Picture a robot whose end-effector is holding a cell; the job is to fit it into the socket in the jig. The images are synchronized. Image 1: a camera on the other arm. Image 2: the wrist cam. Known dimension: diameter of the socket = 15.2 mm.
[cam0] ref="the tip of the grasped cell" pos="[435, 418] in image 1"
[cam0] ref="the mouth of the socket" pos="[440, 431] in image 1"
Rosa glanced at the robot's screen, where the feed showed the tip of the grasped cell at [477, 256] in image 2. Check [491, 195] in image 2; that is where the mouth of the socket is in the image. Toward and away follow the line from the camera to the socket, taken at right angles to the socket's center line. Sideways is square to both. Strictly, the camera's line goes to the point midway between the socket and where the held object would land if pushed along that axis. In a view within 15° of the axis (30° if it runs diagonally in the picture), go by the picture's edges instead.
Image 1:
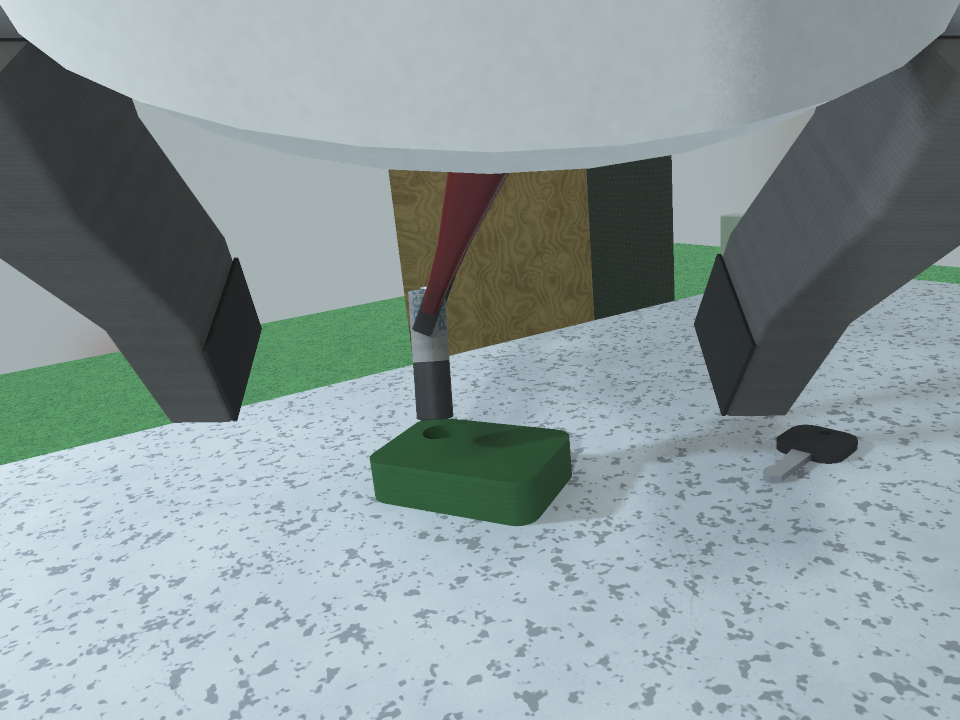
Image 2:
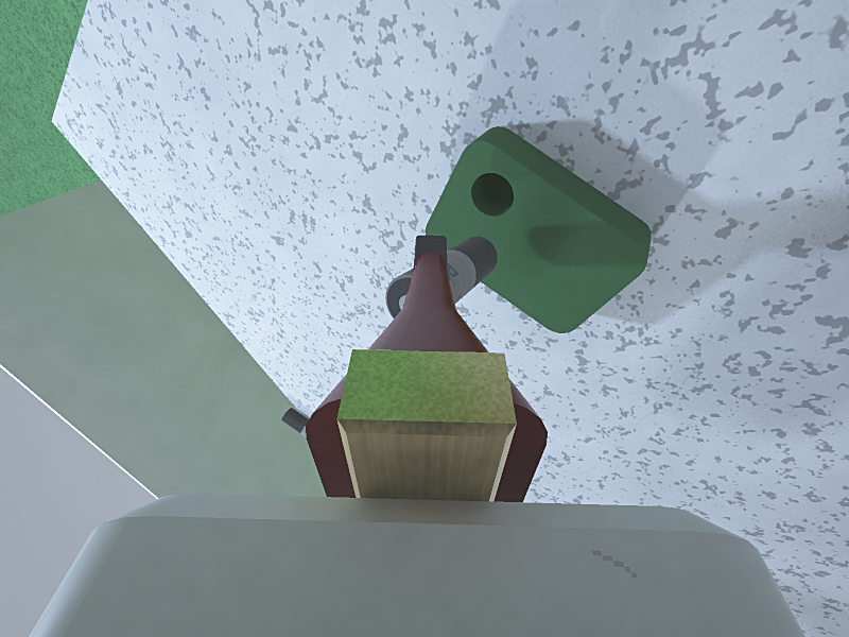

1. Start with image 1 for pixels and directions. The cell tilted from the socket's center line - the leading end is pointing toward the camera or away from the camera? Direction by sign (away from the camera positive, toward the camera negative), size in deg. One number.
-17
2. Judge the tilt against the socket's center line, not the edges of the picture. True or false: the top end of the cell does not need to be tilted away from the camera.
True
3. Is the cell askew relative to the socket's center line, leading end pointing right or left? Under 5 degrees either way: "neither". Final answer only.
neither
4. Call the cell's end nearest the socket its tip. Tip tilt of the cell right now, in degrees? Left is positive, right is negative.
+3°
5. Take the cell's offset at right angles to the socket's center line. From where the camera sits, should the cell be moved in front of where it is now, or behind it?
behind
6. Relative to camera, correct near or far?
Far
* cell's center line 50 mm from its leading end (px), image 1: [426, 290]
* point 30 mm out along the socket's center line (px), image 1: [432, 363]
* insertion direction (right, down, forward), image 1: [0.09, 0.96, 0.27]
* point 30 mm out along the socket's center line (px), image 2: [456, 235]
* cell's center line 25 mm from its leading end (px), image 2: [449, 276]
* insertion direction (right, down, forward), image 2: [0.46, -0.59, 0.67]
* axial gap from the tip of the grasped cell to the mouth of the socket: 13 mm
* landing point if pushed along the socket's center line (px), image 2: [490, 240]
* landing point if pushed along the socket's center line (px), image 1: [438, 448]
